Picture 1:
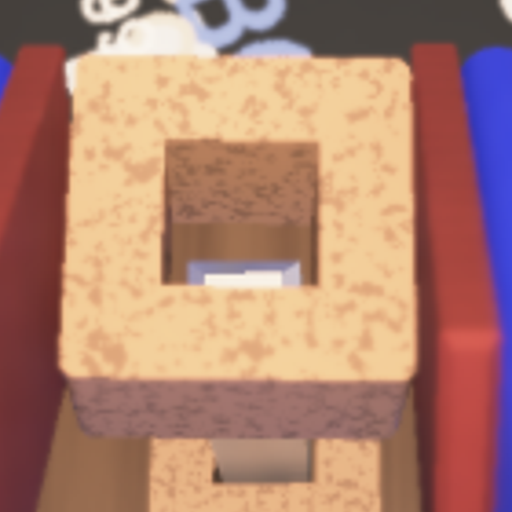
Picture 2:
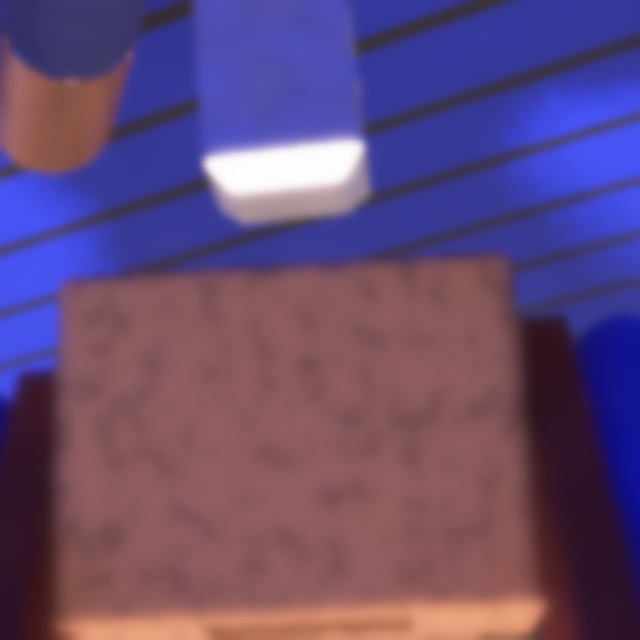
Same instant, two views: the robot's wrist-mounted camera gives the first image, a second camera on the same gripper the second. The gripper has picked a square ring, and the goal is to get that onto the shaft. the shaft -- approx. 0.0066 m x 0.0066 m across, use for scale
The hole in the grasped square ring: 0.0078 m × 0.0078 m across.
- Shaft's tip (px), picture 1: (242, 311)
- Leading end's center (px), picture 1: (240, 289)
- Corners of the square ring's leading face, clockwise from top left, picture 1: (92, 145), (392, 149), (397, 441), (78, 438)
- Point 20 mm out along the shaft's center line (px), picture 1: (222, 200)
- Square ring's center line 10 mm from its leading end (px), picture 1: (241, 224)
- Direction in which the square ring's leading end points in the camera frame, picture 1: [-0.03, 0.37, 0.93]
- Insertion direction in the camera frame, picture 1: [0.02, 0.32, 0.95]
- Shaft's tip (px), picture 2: (291, 201)
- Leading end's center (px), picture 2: (298, 310)
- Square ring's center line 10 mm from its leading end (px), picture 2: (309, 578)
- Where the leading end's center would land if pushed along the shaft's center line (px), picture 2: (289, 201)
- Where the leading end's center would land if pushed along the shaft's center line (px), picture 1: (244, 310)
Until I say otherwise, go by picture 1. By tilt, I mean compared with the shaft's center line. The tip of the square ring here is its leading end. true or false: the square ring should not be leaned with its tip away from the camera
false
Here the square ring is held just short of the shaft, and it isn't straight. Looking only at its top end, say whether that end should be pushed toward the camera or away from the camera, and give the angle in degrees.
Toward the camera, 2°
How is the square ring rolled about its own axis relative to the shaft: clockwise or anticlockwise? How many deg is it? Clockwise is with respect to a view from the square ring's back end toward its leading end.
0°
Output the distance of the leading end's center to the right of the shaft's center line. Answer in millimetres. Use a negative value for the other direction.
0.1
